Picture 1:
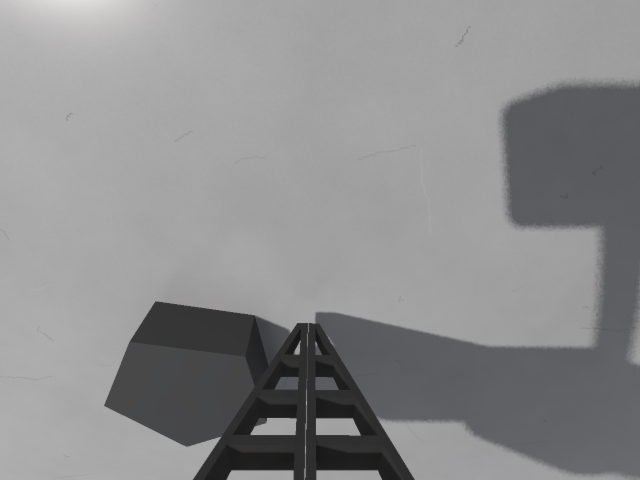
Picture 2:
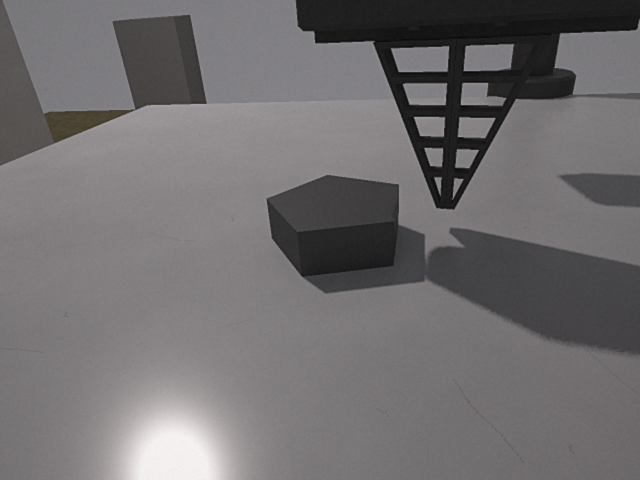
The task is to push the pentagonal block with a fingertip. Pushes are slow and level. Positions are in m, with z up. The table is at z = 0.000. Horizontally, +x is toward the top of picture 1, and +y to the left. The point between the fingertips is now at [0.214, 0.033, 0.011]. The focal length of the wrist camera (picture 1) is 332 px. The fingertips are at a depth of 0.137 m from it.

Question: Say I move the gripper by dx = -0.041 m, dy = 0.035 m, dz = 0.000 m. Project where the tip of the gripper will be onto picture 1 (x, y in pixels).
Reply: [235, 393]

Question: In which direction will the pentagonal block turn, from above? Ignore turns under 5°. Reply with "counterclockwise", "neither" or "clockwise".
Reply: clockwise

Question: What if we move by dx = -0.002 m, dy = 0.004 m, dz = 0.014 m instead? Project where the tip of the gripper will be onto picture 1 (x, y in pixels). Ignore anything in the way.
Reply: [298, 358]

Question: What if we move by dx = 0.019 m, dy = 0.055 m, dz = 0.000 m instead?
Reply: [164, 292]

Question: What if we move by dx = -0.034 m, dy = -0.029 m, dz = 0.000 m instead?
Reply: [372, 382]
